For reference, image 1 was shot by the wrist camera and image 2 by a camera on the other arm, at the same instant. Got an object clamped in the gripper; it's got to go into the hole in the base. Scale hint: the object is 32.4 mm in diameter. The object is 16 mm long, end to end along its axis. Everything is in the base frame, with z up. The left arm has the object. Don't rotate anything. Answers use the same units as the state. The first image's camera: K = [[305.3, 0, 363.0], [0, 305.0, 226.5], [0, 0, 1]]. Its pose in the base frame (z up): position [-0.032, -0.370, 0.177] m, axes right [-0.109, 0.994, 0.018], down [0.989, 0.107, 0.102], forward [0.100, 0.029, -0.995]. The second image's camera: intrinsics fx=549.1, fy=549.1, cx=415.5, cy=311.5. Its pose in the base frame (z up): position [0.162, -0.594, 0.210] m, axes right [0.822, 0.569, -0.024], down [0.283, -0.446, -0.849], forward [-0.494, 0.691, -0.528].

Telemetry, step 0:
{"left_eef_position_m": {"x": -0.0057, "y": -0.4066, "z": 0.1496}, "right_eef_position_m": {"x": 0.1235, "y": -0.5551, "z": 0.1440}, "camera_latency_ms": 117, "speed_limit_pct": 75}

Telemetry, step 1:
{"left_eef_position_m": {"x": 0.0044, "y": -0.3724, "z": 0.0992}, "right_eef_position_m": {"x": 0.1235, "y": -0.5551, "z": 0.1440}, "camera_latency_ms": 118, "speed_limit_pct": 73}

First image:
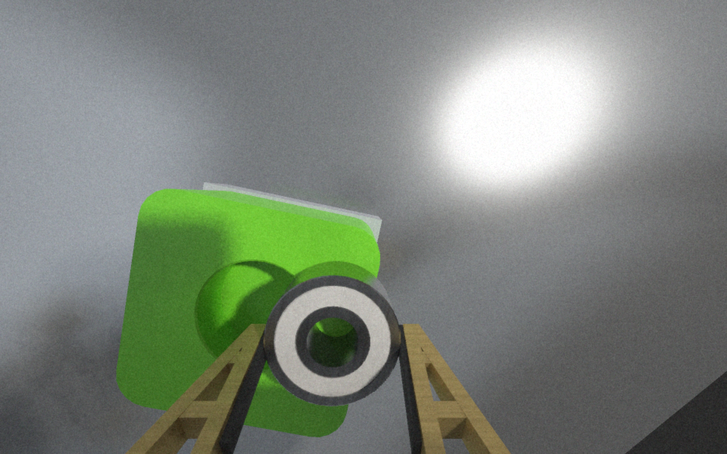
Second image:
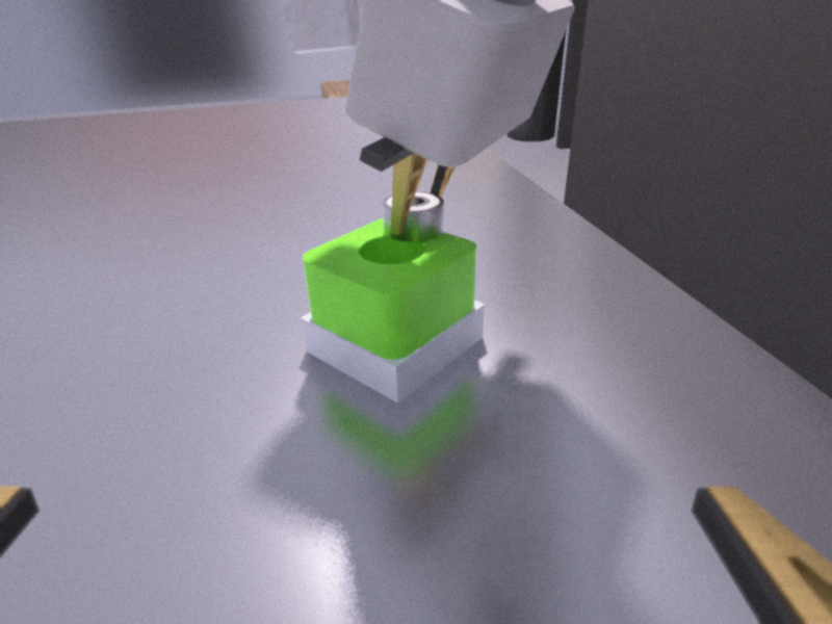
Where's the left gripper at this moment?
{"x": 0.0044, "y": -0.3724, "z": 0.0992}
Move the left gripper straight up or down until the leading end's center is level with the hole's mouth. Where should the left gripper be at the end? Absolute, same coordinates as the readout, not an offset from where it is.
{"x": 0.0044, "y": -0.3724, "z": 0.0984}
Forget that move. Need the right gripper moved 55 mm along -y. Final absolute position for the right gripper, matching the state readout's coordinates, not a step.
{"x": 0.1235, "y": -0.6101, "z": 0.1440}
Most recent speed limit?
73%
